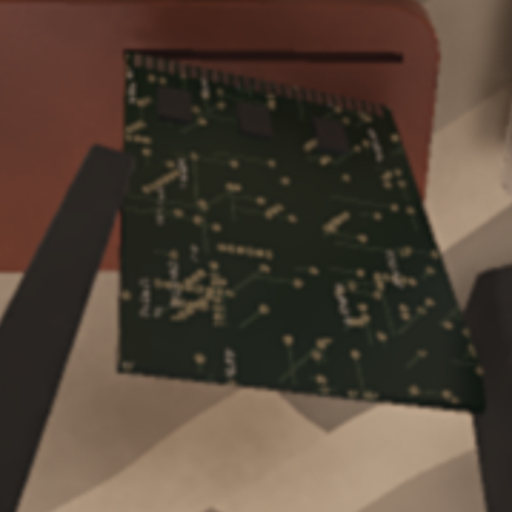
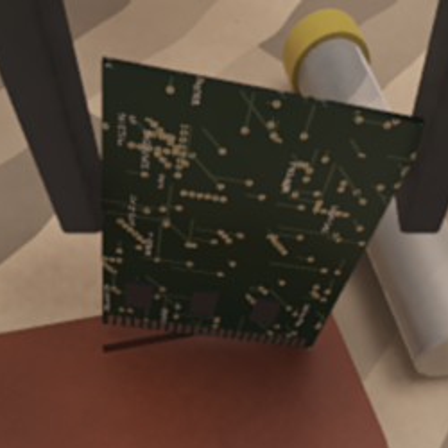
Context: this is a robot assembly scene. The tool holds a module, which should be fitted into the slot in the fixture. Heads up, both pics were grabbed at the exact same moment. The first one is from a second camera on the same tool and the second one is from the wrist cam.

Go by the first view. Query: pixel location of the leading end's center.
(262, 83)

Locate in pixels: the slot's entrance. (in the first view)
(264, 56)

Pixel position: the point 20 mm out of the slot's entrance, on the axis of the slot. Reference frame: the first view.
(265, 116)

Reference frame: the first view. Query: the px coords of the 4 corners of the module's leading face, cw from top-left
(130, 51), (387, 105), (384, 111), (128, 59)

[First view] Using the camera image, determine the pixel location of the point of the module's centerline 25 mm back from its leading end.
(278, 173)

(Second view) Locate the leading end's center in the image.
(209, 334)

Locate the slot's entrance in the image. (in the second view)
(206, 329)

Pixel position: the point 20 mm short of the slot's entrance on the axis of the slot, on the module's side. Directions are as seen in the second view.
(209, 275)

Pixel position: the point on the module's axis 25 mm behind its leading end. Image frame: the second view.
(227, 268)

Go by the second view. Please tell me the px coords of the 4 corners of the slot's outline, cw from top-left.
(101, 345), (302, 307), (305, 314), (103, 353)

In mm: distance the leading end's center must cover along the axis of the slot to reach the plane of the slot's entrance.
3 mm

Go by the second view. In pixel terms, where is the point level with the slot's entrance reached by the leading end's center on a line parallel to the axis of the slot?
(209, 341)

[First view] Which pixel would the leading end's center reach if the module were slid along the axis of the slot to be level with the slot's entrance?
(262, 74)

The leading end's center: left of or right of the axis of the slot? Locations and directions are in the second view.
right

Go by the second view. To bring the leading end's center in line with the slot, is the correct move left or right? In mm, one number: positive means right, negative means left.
-1

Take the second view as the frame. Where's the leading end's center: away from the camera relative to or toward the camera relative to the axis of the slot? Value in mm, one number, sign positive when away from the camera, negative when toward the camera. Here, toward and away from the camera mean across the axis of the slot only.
-4

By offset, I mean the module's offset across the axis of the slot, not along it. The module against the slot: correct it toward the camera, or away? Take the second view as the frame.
away

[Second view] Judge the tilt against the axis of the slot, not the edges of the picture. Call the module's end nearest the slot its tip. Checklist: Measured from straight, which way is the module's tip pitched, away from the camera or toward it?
The tip is pitched 2.4° away from the camera.

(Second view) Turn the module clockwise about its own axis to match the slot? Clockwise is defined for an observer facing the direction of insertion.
no
